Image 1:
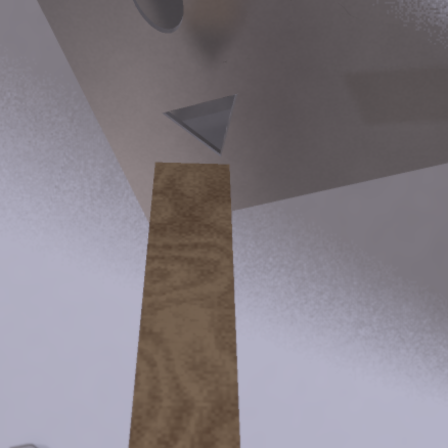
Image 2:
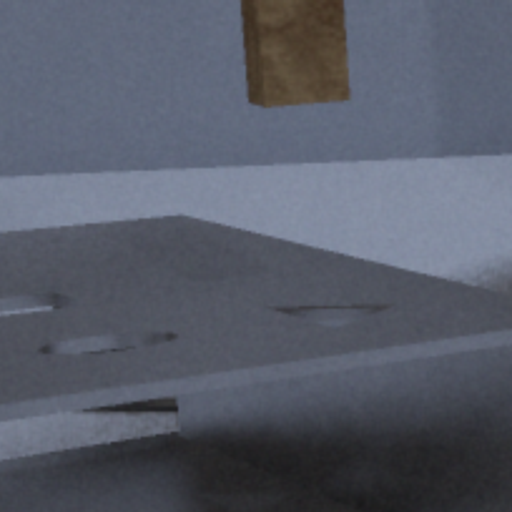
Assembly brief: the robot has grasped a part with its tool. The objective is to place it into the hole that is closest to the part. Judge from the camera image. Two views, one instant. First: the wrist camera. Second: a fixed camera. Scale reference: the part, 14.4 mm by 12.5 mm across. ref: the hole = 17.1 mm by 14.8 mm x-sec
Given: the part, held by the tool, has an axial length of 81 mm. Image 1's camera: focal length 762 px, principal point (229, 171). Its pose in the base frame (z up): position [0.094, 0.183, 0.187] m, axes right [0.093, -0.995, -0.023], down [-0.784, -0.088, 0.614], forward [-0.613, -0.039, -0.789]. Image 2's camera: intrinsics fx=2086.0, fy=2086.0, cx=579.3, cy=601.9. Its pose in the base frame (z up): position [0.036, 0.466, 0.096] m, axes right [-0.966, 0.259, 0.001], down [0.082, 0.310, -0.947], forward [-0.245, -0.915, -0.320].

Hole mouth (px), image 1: (206, 121)
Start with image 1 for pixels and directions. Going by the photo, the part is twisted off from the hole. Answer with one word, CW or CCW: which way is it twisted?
CW
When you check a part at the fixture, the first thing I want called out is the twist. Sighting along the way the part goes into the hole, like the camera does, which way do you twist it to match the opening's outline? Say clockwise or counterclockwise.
counterclockwise
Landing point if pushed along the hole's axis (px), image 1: (199, 102)
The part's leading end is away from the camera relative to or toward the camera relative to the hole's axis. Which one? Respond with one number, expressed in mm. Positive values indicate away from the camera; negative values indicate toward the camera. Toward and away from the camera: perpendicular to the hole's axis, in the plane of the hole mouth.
-5.2
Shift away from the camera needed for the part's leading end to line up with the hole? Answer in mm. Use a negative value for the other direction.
5.2
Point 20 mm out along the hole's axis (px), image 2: (327, 165)
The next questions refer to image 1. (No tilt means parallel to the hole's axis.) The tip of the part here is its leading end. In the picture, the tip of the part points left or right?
left
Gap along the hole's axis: 28.4 mm
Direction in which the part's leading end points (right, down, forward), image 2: [0.03, 0.96, 0.29]
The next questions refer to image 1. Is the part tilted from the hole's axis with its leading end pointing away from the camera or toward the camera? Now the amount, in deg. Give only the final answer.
1.4 degrees away
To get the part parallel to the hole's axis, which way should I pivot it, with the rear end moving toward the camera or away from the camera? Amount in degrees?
1.4 degrees away
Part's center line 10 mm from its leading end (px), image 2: (282, 24)
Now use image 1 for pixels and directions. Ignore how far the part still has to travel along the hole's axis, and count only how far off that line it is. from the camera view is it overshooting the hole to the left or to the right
to the left
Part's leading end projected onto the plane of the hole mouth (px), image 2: (297, 317)
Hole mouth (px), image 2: (333, 313)
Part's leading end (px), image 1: (192, 180)
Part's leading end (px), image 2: (288, 103)
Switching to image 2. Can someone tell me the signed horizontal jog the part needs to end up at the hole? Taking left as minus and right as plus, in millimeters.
+4.9 mm
